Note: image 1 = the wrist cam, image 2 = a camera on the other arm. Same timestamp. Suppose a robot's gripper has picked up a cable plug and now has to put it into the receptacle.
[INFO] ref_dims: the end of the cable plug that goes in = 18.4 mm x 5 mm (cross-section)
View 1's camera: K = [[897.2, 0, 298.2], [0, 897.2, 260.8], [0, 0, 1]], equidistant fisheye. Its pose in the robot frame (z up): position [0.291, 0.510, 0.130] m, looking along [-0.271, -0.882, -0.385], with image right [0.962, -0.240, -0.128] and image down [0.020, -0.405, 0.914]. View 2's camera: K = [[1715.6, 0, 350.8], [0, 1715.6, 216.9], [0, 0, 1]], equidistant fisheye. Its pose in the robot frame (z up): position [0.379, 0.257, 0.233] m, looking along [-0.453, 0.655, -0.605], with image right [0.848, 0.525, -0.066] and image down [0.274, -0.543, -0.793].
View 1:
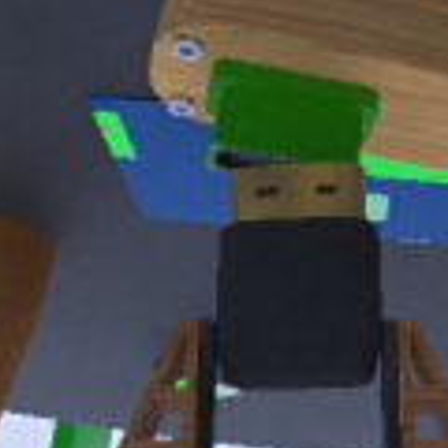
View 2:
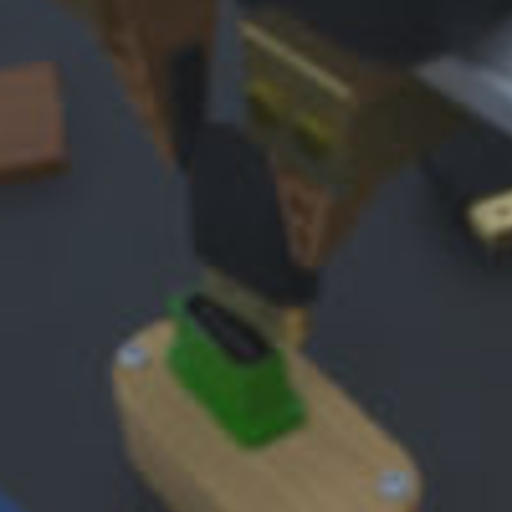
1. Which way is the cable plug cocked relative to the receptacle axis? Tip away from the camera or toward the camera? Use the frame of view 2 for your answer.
Away
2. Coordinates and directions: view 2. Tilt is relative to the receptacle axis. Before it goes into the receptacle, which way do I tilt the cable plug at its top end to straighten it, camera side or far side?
Far side
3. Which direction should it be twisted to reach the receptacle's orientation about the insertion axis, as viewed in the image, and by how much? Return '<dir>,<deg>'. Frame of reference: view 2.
clockwise,16
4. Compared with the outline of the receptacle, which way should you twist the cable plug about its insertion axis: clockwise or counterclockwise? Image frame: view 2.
Twist it clockwise.
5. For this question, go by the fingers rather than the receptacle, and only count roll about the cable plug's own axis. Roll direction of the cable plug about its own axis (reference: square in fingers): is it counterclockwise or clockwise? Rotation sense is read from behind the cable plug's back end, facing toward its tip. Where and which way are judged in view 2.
Counterclockwise
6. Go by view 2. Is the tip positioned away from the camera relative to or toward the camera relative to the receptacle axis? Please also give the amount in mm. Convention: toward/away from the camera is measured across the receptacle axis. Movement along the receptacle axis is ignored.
0.1 mm away
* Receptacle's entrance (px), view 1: (281, 170)
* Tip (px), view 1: (298, 171)
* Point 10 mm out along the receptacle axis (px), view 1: (271, 232)
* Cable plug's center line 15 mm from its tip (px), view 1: (298, 272)
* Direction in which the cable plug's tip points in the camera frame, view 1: [0.00, -0.93, 0.37]
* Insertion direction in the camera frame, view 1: [0.13, -0.91, 0.39]
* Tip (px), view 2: (257, 311)
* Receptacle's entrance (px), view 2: (226, 327)
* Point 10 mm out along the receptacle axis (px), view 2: (218, 274)
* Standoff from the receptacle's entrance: 2.0 mm
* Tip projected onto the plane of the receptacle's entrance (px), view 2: (259, 322)
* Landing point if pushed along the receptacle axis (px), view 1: (300, 158)
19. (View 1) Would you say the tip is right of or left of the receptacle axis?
Right
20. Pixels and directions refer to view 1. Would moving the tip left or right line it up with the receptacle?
Left
